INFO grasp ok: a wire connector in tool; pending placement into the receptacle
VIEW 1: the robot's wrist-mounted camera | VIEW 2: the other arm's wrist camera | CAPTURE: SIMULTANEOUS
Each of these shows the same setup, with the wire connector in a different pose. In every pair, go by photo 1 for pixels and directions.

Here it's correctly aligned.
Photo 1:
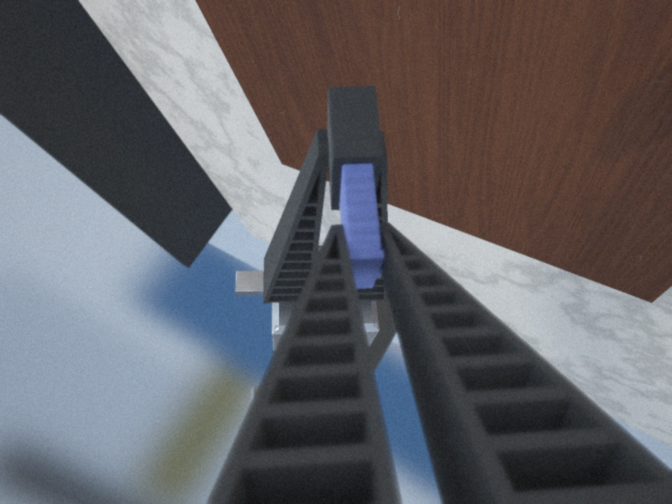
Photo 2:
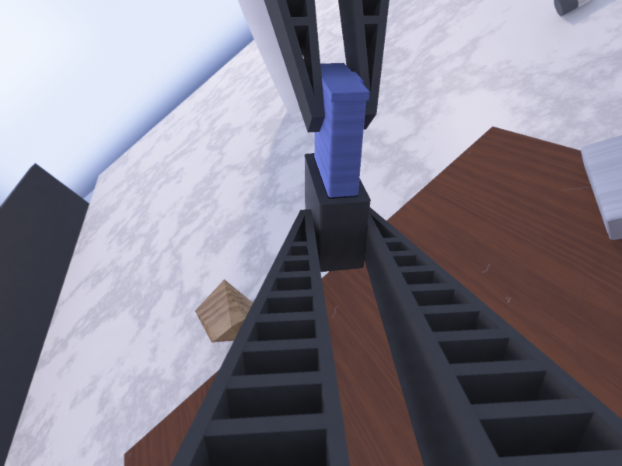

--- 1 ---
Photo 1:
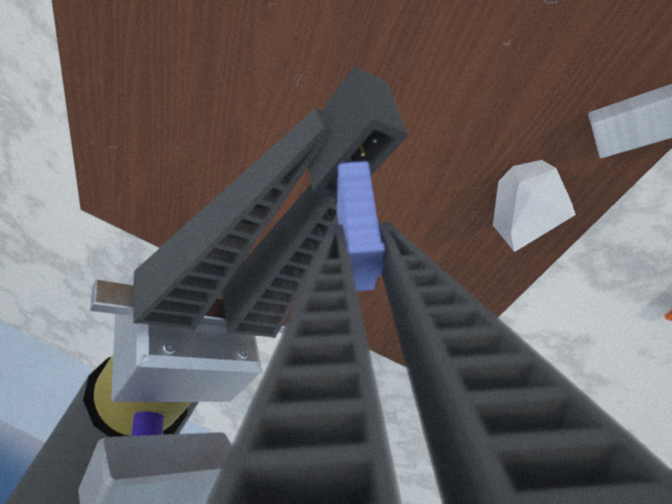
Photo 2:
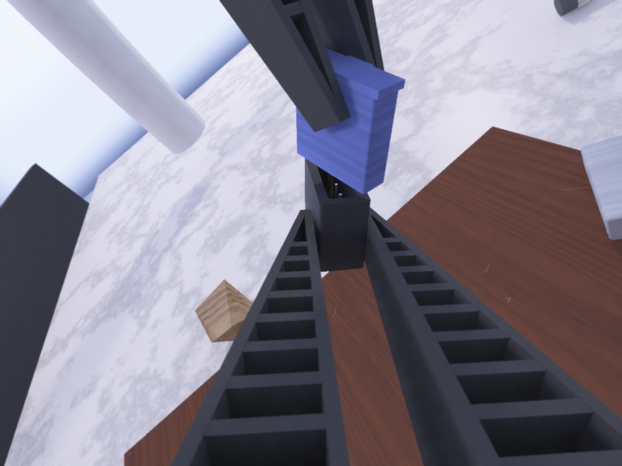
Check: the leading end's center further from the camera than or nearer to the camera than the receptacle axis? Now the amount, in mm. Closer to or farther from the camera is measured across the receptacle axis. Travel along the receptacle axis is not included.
further, 3.7 mm
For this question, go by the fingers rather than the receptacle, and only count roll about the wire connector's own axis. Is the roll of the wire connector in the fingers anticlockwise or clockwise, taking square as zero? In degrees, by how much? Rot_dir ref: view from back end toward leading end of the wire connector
0 degrees
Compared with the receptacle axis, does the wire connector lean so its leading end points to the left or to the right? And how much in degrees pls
right, 7 degrees
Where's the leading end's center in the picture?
(351, 188)
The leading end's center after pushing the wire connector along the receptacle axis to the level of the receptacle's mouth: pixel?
(347, 176)

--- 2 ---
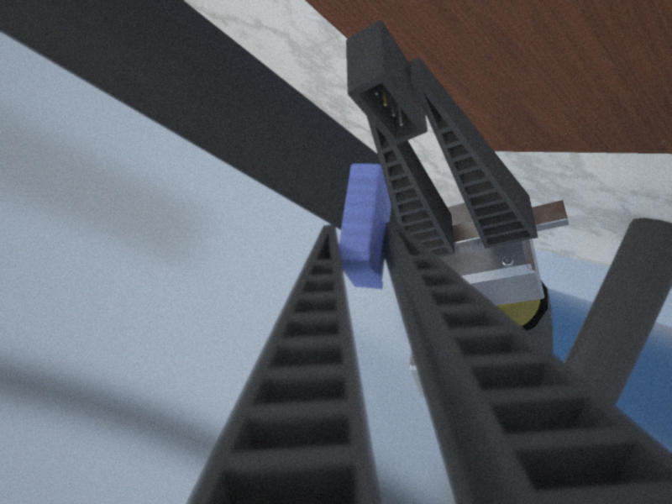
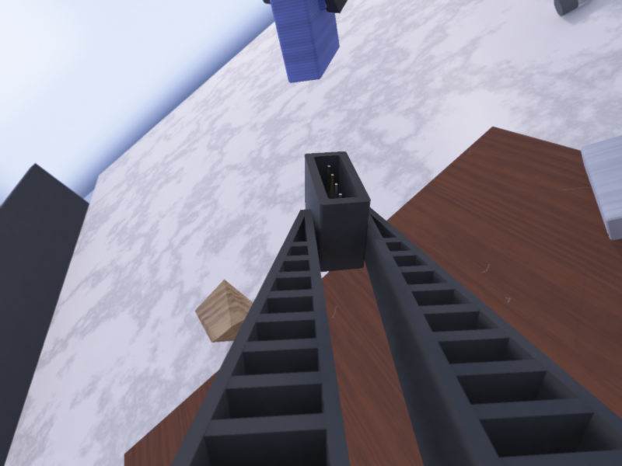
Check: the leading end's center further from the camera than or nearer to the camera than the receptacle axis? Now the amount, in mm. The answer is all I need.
nearer, 3.0 mm
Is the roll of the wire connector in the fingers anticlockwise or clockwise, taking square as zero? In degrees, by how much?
anticlockwise, 15 degrees
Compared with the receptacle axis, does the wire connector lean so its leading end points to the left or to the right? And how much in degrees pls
right, 10 degrees
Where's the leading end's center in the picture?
(372, 186)
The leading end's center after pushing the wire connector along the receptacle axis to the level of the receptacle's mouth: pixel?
(368, 109)

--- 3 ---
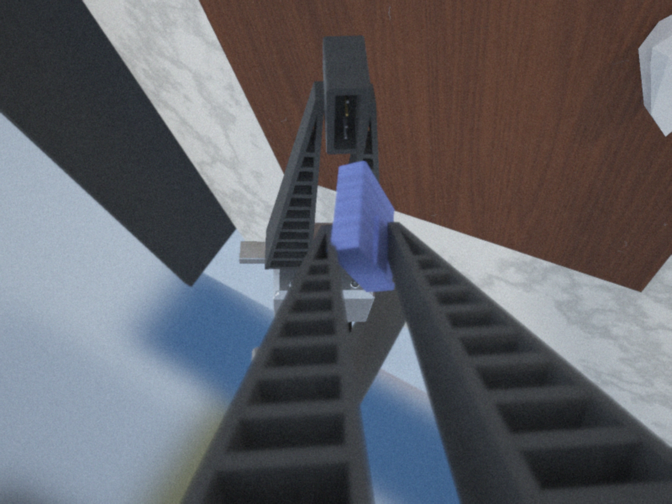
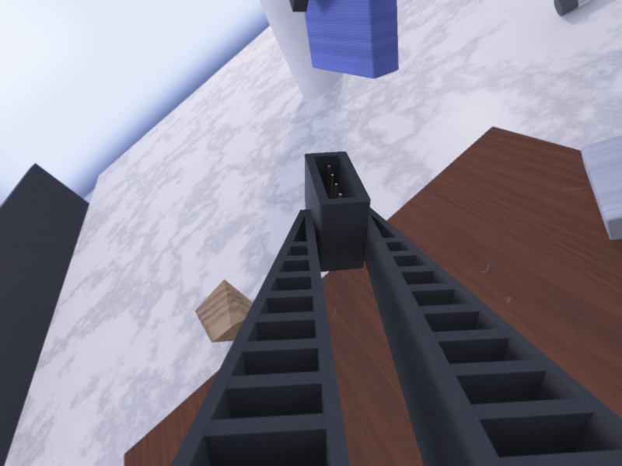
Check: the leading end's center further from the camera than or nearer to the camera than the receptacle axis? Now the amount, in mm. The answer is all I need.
nearer, 3.0 mm
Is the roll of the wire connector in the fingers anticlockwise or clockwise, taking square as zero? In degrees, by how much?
anticlockwise, 26 degrees
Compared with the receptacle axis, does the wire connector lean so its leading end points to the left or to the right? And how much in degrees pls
right, 8 degrees
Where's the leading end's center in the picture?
(368, 189)
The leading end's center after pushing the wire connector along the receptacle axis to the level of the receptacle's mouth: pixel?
(360, 116)
